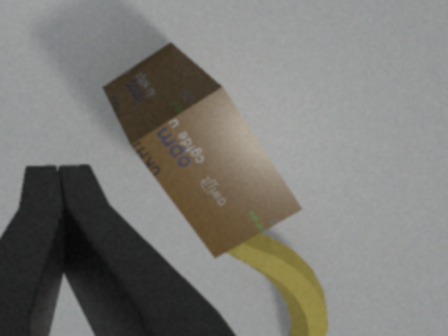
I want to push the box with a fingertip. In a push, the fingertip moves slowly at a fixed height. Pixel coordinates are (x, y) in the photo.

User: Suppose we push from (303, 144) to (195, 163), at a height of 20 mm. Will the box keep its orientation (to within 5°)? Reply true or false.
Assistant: false

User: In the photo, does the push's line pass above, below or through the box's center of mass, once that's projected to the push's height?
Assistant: Below it

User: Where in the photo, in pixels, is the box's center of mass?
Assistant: (191, 141)
